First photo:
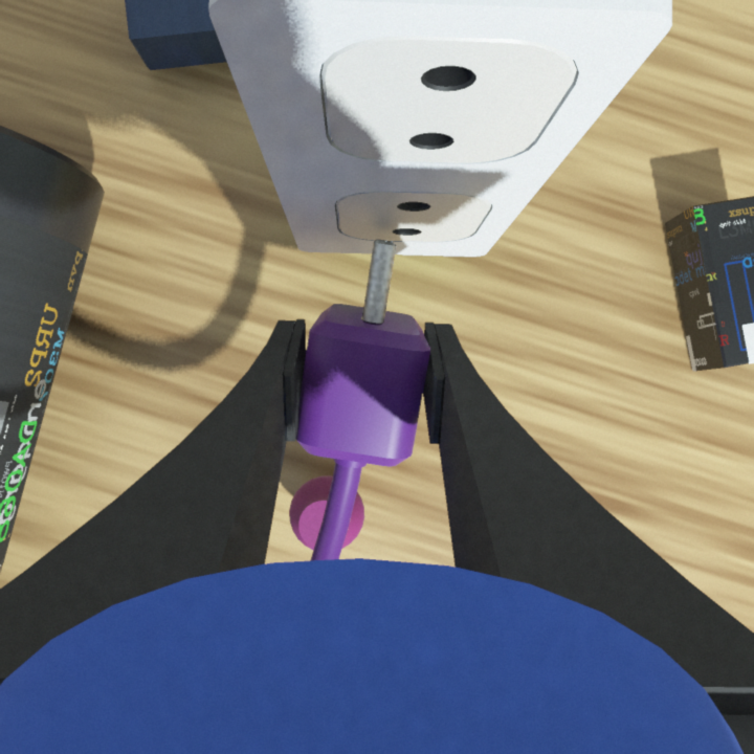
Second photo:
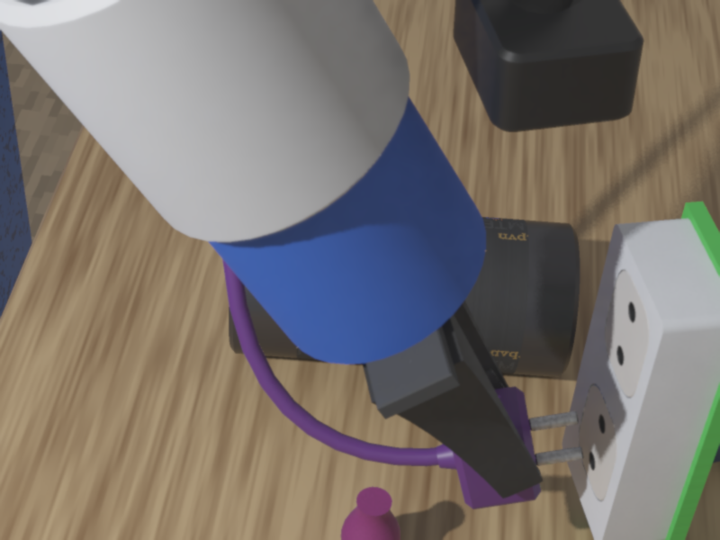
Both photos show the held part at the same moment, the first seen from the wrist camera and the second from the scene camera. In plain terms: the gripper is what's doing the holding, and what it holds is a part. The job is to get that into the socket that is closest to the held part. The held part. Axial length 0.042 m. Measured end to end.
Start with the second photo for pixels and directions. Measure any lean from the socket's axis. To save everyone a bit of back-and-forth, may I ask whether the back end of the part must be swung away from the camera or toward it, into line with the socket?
Toward

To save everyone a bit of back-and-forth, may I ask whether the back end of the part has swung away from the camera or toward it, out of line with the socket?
Away

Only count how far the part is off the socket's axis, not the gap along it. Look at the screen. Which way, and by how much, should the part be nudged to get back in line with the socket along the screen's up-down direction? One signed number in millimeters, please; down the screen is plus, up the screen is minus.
+3.0 mm

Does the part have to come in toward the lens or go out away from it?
in

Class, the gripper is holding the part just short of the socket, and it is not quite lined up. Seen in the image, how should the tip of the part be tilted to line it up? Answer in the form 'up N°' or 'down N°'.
down 3°

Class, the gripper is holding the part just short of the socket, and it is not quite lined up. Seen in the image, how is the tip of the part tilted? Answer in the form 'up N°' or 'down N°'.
up 3°

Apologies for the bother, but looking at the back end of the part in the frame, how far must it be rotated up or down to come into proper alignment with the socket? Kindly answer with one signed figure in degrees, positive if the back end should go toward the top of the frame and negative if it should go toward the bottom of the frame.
+3°
